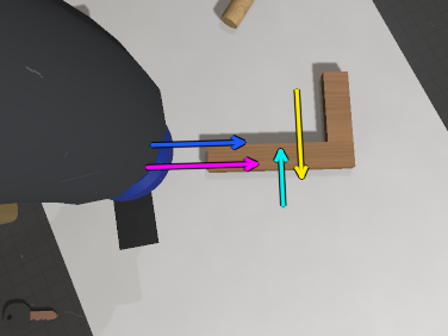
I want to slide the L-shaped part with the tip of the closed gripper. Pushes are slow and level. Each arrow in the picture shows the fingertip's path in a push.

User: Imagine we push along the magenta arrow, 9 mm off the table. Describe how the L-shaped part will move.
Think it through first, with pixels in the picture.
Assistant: The push goes from (147, 167) to (255, 163).
In the picture, it goes mostly right.
The center of mass is at (299, 140).
The push's line passes below the center of mass.
Pushing right, below the center of mass, turns it counterclockwise.
Answer: It slides, and turns counterclockwise by about 10° (seen from above).
